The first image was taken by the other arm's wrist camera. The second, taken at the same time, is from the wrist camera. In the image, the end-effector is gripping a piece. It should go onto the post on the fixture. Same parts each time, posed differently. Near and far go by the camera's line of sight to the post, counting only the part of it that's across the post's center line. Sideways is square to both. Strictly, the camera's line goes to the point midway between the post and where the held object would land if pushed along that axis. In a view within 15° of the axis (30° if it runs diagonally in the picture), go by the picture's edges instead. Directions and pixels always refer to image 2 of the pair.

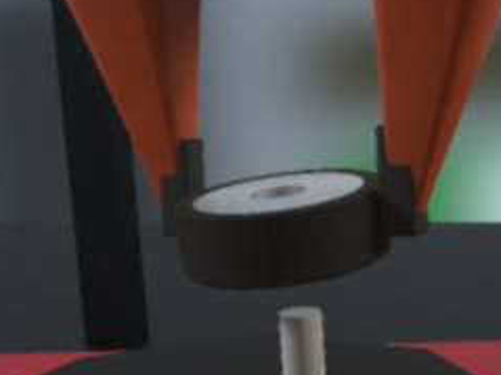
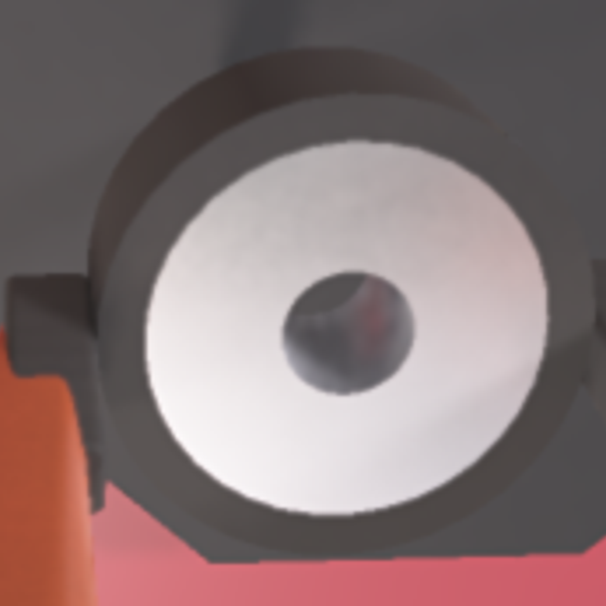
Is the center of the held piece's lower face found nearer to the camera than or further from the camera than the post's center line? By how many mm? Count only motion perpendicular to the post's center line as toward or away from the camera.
Nearer, 4 mm
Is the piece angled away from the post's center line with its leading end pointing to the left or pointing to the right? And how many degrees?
Left, 3.2°
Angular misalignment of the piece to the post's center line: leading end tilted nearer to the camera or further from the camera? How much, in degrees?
Further, 4.9°
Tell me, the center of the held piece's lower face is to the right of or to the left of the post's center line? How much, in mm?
Right, 2 mm
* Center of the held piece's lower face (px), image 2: (311, 260)
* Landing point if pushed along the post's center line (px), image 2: (287, 195)
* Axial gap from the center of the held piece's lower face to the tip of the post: 13 mm

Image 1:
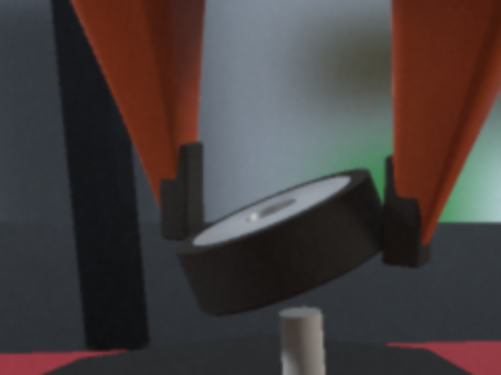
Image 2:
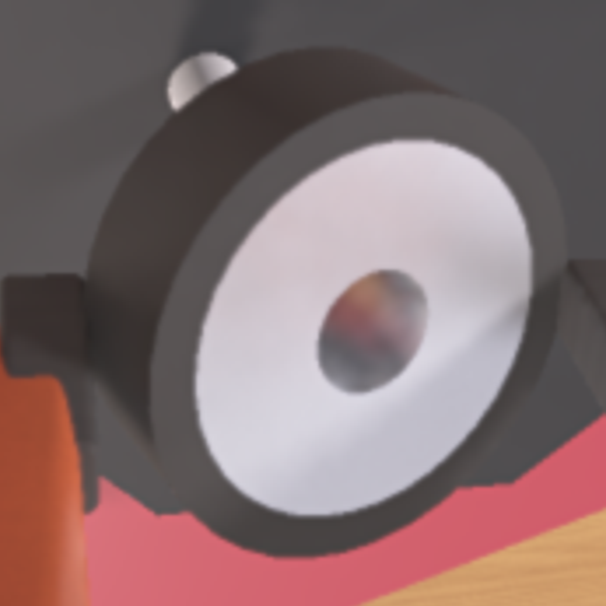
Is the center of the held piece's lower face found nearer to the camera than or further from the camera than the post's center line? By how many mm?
Nearer, 2 mm
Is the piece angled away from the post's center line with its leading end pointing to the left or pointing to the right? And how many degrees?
Left, 18.3°
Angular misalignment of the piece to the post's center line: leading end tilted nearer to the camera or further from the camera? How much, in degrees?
Further, 2.2°
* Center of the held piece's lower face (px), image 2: (285, 261)
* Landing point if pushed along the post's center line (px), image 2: (260, 205)
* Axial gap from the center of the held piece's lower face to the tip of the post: 9 mm

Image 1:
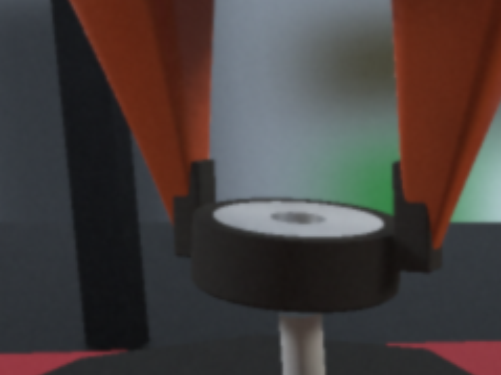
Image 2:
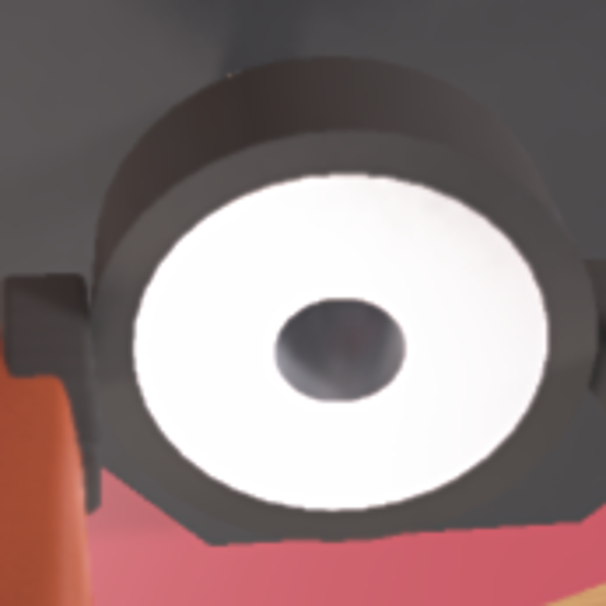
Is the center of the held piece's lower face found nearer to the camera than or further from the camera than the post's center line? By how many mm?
Nearer, 2 mm
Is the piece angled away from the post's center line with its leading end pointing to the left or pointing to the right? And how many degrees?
Right, 7.2°
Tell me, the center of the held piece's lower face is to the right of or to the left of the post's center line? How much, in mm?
Right, 1 mm
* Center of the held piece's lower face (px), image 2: (320, 254)
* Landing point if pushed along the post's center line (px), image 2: (303, 215)
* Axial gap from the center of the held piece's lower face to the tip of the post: 7 mm

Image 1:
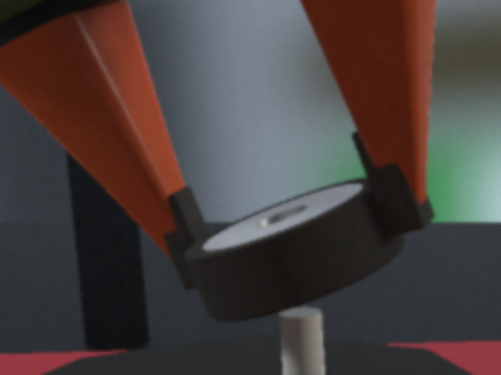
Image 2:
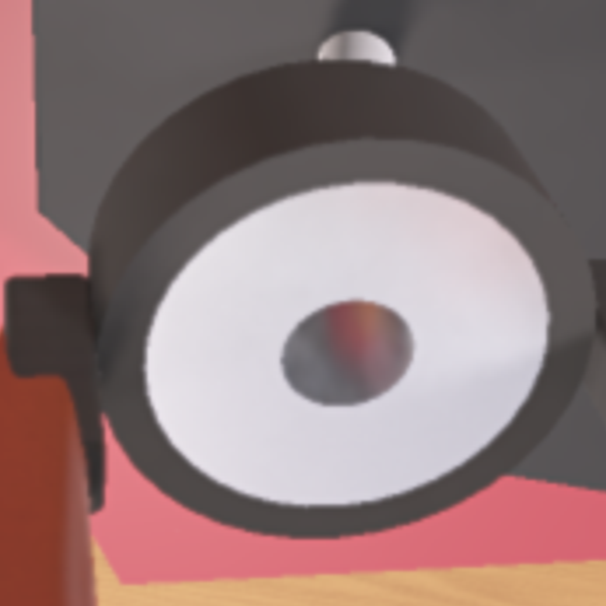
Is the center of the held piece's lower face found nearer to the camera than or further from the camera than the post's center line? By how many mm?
Nearer, 3 mm
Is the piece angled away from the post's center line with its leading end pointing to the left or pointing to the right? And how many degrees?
Left, 15.4°
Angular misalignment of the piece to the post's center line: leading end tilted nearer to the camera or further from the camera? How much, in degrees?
Further, 8.1°
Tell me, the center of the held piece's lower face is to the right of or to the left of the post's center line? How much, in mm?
Left, 3 mm
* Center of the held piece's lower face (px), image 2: (312, 253)
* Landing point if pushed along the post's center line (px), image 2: (316, 196)
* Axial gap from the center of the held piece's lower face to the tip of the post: 8 mm

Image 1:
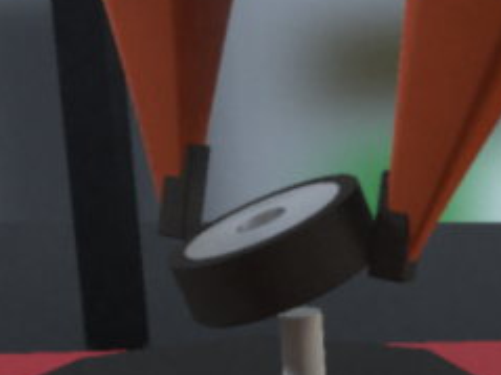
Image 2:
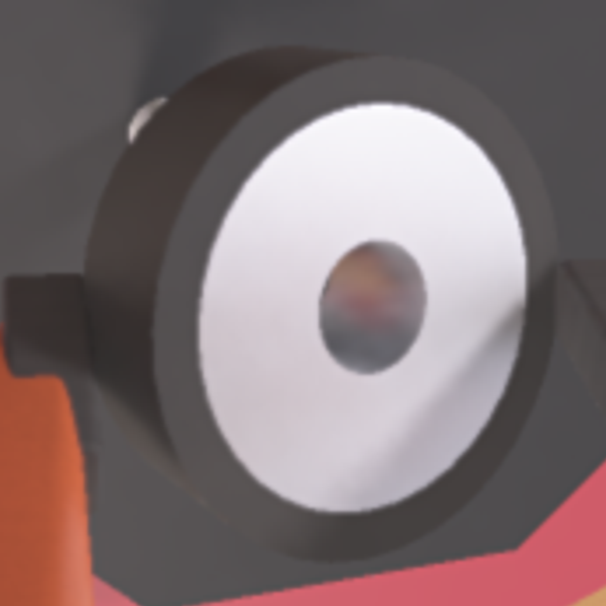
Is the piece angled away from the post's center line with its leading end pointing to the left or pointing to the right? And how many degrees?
Left, 19.6°
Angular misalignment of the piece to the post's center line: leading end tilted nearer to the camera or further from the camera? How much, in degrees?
Further, 4.6°
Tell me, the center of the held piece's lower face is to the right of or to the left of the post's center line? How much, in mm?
Right, 2 mm
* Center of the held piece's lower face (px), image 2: (281, 270)
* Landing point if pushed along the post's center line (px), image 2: (256, 234)
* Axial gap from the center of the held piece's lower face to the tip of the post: 7 mm
